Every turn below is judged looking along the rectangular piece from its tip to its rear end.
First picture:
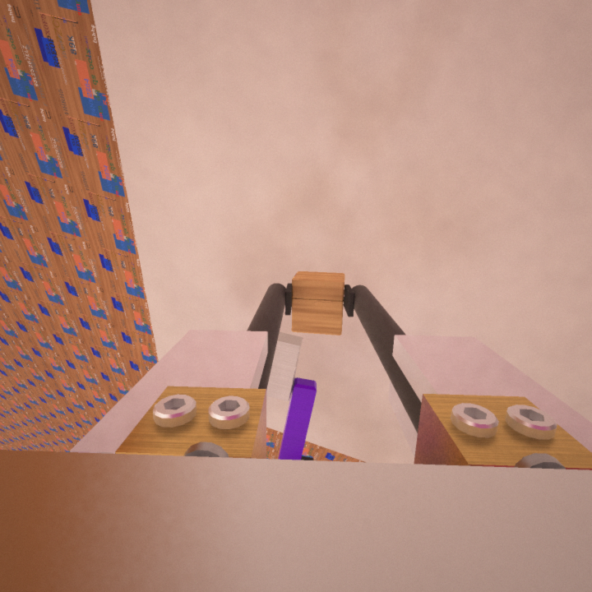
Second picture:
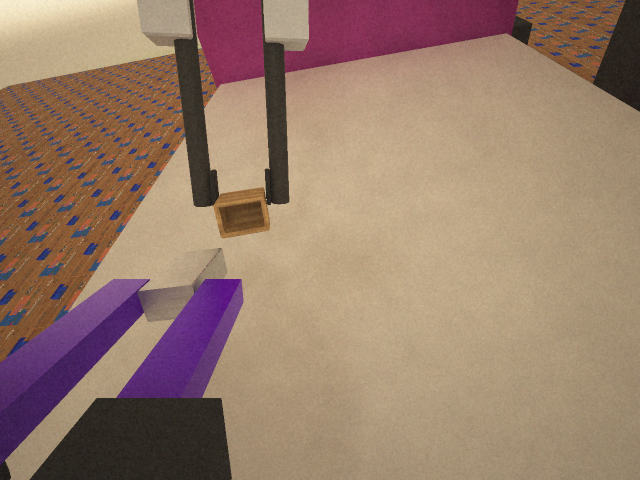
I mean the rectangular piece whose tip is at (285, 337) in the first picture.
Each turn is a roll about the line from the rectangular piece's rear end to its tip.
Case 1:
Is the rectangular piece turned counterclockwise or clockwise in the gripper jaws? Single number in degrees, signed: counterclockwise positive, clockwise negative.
-7
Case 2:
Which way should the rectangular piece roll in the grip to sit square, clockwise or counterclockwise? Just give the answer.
counterclockwise
